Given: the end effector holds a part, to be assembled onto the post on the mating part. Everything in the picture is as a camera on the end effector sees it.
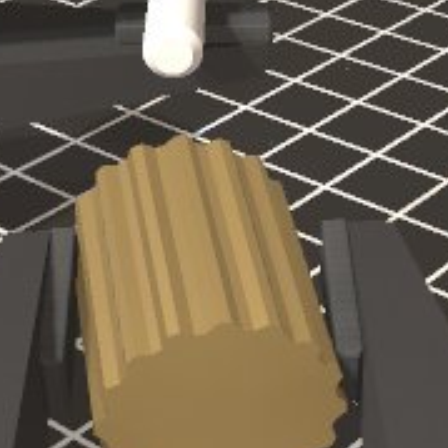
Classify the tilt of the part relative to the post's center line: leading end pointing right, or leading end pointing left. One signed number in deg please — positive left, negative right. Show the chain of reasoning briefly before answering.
Leading end at [179, 227]
20 mm back along its center line: [214, 385]
If it were straight, that would be at [169, 375]
The difference has a component of 46.1 px right
At about 13.08 px/mm, that's 46.1 / 13.08 = 3.5 mm
Its back end leans asin(3.5 / 20) = 10° that way, so its leading end points left
Final answer: 10

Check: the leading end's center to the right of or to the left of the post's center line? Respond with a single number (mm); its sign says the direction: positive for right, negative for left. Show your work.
Leading end at [179, 227], post at [172, 55]
Gap along the axis ≈ 22.3 mm
Pushed straight on, it lands at [188, 99]
Its miss has a component of 19.6 px right
Scale that way ≈ 10.21 px/mm
Offset = 19.6 / 10.21 = 1.9 mm
Final answer: 1.9

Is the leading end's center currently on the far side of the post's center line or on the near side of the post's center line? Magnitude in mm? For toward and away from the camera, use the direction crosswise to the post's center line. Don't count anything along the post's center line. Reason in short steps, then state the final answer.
Leading end at [179, 227], post at [172, 55]
Gap along the axis ≈ 22.3 mm
Pushed straight on, it lands at [188, 99]
Its miss has a component of 42.4 px to the far side
Scale that way ≈ 9.03 px/mm
Offset = 42.4 / 9.03 = 4.7 mm
Final answer: Far side, 4.7 mm

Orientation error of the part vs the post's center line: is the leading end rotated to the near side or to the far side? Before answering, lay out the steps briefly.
If it were straight, the part would be seen about 35° from end-on
It's seen about 38° from end-on
Its back end leans 38 - 35 = 3° to the far side, so its leading end points to the near side
Final answer: Near side
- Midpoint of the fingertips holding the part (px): [199, 247]
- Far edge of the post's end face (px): [170, 74]
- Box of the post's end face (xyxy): [151, 37, 192, 74]
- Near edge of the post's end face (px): [173, 37]
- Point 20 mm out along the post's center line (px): [162, 165]
